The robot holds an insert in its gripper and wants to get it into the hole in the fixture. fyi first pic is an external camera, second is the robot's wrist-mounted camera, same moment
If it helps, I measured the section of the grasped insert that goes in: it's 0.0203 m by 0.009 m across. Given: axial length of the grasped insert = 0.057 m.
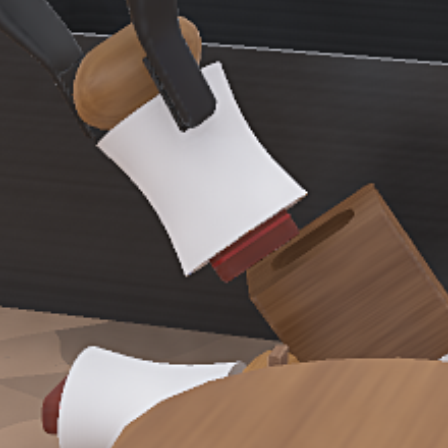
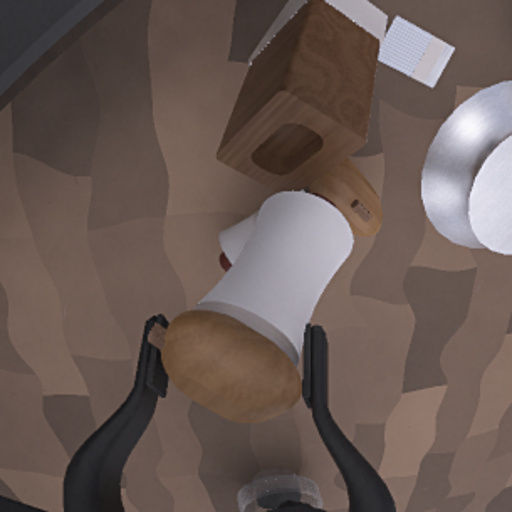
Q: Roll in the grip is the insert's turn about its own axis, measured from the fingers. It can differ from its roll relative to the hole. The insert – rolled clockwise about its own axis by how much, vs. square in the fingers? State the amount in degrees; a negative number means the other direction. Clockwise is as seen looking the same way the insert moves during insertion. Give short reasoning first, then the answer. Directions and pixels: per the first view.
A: Across its tip, its midline runs from (226, 282) to (298, 234)
Square in the fingers, that would run from (231, 278) to (292, 238)
So it's rolled about 28° clockwise
Final answer: 28
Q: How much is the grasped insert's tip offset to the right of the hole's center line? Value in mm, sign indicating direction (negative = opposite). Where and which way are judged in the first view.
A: -11.5
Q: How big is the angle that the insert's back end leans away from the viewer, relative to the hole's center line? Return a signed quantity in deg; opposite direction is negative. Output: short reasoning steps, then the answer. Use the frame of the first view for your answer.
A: If it were straight, the insert would be seen about 74° from end-on
It's seen about 91° from end-on
Its back end leans 91 - 74 = 17° away from the viewer, so its tip points toward the viewer
Final answer: 17
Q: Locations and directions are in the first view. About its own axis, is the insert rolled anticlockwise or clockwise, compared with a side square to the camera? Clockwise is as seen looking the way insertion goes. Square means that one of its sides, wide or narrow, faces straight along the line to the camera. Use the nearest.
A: anticlockwise
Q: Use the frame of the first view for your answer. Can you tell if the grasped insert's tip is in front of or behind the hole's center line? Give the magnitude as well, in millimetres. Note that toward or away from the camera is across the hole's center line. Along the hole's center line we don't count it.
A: 15.0 mm in front
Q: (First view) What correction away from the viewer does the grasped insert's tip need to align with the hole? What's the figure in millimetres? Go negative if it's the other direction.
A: 15.0
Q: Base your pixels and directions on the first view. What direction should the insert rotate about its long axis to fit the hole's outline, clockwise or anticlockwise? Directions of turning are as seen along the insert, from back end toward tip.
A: clockwise
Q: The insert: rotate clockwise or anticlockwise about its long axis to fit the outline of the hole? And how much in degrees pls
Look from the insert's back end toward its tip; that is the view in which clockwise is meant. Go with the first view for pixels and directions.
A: 13 deg clockwise
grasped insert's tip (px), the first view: (262, 258)
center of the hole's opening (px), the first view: (312, 239)
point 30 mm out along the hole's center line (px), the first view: (237, 134)
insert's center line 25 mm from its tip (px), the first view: (198, 163)
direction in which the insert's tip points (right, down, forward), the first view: [0.56, 0.82, 0.10]
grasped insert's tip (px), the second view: (313, 216)
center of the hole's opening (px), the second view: (285, 150)
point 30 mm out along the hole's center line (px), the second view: (260, 257)
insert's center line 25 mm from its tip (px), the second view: (272, 288)
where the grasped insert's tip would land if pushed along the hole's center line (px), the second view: (317, 193)
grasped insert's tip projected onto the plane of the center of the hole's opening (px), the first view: (282, 284)
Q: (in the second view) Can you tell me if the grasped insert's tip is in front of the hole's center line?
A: no
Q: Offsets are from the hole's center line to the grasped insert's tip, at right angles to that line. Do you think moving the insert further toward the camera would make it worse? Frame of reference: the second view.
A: No
